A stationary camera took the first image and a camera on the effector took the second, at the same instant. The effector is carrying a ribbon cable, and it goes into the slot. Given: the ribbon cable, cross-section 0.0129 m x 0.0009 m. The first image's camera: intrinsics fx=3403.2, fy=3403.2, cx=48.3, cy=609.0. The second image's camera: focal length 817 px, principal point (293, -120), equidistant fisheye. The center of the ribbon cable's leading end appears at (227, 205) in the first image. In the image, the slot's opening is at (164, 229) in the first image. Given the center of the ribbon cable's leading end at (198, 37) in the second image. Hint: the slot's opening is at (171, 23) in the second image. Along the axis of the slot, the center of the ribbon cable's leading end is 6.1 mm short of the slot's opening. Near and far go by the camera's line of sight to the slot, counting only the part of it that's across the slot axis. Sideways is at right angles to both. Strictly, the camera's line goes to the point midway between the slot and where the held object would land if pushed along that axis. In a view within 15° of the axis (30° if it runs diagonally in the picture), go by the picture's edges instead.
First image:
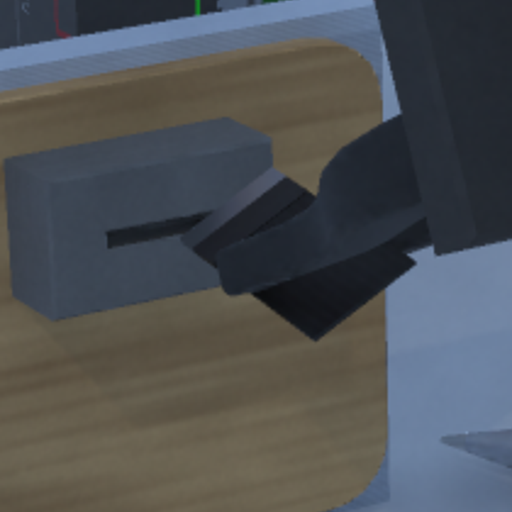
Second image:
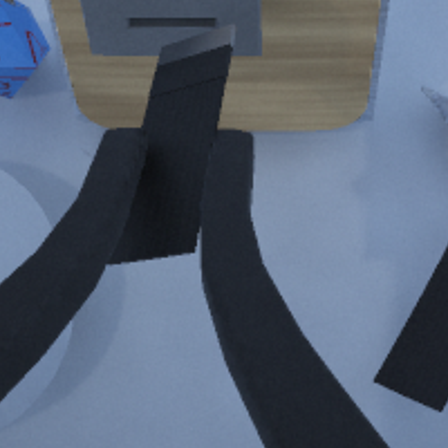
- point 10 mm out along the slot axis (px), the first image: (207, 252)
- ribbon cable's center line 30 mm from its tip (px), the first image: (337, 281)
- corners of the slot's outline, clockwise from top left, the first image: (107, 232), (220, 210), (220, 227), (108, 249)
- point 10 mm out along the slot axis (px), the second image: (166, 72)
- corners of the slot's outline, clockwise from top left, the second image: (126, 19), (215, 19), (216, 28), (128, 27)
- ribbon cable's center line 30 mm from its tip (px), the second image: (159, 210)
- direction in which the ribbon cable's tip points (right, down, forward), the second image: [0.08, -0.58, 0.81]
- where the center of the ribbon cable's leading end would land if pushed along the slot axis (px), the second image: (200, 8)
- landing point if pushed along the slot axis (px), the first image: (201, 192)
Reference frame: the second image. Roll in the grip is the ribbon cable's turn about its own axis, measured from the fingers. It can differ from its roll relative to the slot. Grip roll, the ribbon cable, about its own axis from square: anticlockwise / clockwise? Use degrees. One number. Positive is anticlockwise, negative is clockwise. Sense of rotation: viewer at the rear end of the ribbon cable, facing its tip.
29
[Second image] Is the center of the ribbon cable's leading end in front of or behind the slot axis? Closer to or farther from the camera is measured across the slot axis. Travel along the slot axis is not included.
in front
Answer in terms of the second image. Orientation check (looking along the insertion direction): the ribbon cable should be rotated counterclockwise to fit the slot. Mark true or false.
False
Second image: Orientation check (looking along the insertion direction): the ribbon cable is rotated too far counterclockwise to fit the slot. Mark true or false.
True
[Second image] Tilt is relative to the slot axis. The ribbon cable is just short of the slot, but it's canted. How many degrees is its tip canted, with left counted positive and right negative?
-7°
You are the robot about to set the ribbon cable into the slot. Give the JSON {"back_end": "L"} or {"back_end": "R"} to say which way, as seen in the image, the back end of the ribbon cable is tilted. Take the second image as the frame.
{"back_end": "L"}
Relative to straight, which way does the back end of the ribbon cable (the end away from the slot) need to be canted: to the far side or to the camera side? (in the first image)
Far side
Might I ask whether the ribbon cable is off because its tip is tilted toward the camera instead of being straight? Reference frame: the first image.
No
